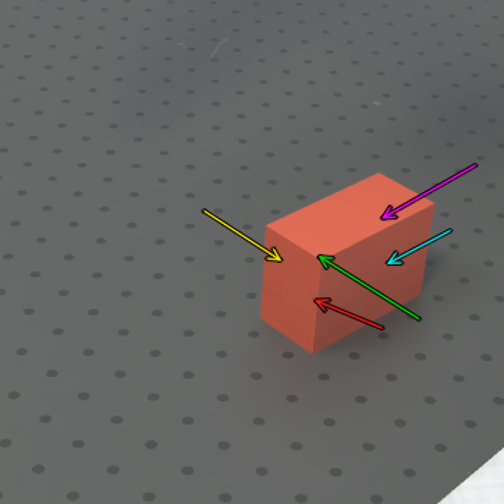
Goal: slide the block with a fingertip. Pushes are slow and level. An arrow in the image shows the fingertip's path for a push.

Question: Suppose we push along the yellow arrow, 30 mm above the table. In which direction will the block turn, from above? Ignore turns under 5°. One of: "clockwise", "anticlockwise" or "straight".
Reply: anticlockwise
